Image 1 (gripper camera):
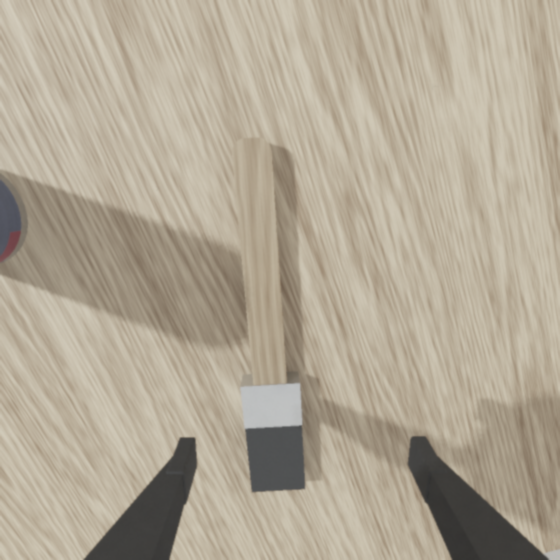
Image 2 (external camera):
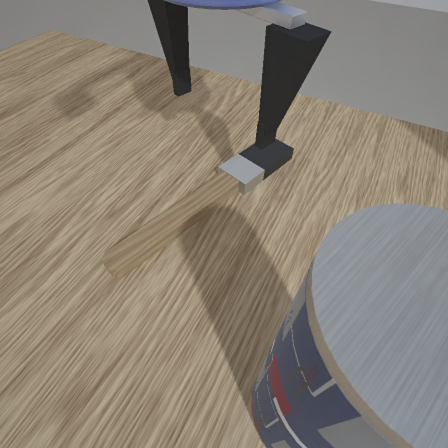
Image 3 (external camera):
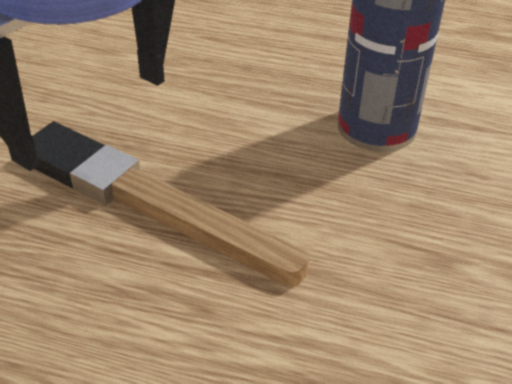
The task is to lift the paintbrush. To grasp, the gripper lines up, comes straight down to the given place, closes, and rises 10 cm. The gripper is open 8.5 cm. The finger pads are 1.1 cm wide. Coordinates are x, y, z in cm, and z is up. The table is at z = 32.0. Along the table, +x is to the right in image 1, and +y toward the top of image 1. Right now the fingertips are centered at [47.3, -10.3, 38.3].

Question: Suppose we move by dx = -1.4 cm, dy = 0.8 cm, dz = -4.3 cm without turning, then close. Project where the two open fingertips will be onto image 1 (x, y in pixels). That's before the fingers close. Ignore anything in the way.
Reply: [186, 377] and [352, 377]

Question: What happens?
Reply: The fingers miss it, and close on air.

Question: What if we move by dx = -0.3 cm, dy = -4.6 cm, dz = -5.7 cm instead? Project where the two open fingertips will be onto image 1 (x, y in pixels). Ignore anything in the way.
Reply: [217, 446] and [361, 446]

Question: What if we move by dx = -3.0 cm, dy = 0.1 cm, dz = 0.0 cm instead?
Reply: [121, 450] and [333, 449]
